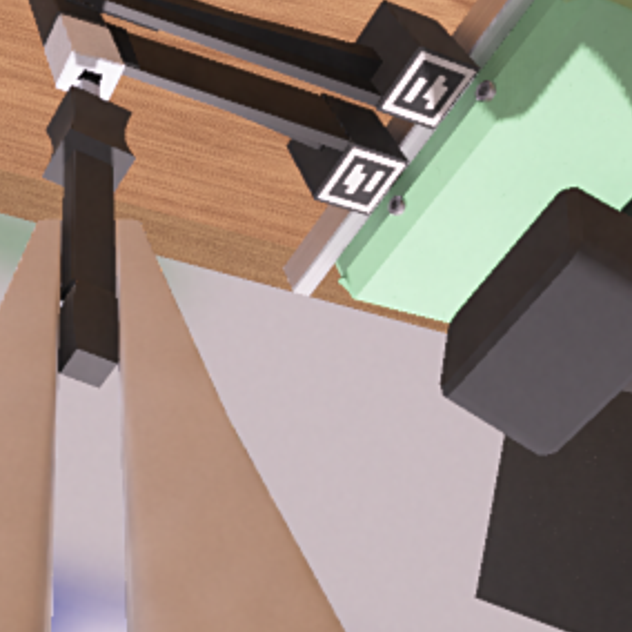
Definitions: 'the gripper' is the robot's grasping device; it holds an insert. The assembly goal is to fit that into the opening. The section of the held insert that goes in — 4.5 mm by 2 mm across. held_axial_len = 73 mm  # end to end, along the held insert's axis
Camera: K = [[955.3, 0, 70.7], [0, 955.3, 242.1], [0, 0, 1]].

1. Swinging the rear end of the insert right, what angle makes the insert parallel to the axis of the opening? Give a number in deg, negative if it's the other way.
9

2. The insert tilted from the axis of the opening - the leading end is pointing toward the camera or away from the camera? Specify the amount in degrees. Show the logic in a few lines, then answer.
Leading end at (88, 86)
50 mm back along its center line: (88, 254)
If it were straight, that would be at (158, 272)
The difference has a component of 35.1 px toward the camera
At about 4.95 px/mm, that's 35.1 / 4.95 = 7.1 mm
Its rear end leans asin(7.1 / 50) = 8° that way, so its leading end points away from the camera
So: Away, 8°

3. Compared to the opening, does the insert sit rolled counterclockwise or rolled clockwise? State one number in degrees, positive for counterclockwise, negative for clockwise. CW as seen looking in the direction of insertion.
-3

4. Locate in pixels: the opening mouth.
(90, 77)

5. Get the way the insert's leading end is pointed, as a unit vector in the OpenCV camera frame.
[0.01, -0.61, 0.80]

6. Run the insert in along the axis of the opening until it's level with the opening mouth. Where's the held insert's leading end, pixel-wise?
(84, 75)
